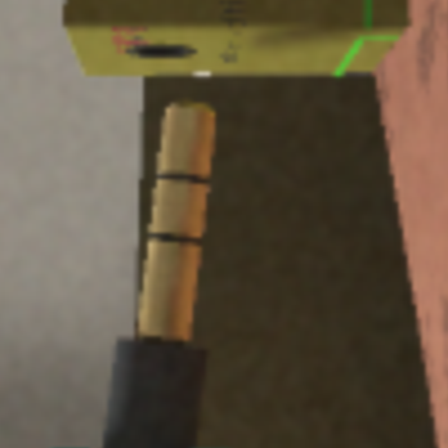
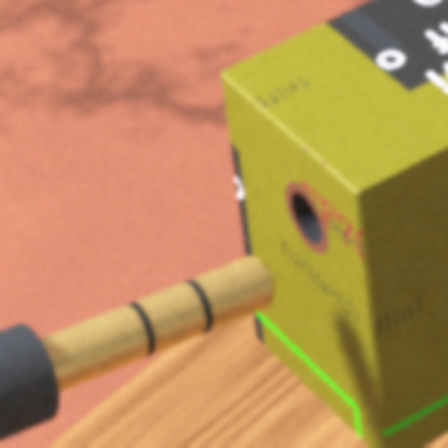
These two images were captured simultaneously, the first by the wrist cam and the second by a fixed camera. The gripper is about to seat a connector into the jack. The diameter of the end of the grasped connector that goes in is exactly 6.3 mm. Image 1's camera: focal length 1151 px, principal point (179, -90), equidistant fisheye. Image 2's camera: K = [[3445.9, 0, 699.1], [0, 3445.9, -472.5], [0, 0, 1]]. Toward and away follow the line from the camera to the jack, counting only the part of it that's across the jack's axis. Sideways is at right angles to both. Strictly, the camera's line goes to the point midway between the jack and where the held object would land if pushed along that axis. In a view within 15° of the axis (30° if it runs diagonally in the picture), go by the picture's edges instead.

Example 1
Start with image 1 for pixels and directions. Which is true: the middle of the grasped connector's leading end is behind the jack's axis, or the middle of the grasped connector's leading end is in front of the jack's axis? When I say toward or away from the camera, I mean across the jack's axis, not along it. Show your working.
Image 1: tip at (191, 105), jack at (161, 51)
Image 2: tip at (265, 279), jack at (306, 217)
Let g be the gap along the axis, d the offset away from image 1's camera, and s the offset to the right in image 1
s ≈ 3.9 mm
In image 1 it looks 6.7 mm out along the axis: 0.98 g + 0.21 d = 6.7
In image 2 it looks 4.1 mm across the axis (down is positive): -0.68 d + 0.73 s = 4.1
Solving: g = 7.2 mm, d = -1.8 mm
So: in front

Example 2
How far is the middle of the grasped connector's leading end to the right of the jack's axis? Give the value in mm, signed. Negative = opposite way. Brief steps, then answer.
Tip at (191, 105), jack at (161, 51)
Gap along the axis ≈ 7.3 mm
Pushed straight in, it lands at (191, 48)
Its miss has a component of 30.4 px to the right
Scale that way ≈ 7.86 px/mm
Offset = 30.4 / 7.86 = 3.9 mm
So: 3.9
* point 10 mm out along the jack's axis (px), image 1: (161, 128)
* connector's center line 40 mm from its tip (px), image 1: (152, 423)
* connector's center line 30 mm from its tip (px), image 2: (35, 371)
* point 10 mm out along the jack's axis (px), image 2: (234, 255)
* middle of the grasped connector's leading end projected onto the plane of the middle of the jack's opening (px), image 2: (318, 251)

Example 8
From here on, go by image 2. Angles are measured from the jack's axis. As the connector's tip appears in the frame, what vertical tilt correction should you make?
Tip tilted up

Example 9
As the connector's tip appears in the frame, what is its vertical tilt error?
Tip tilted down

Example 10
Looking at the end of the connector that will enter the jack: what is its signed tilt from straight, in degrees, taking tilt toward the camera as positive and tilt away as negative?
-5°

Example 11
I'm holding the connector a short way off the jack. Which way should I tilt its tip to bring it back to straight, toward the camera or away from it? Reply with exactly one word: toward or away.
toward
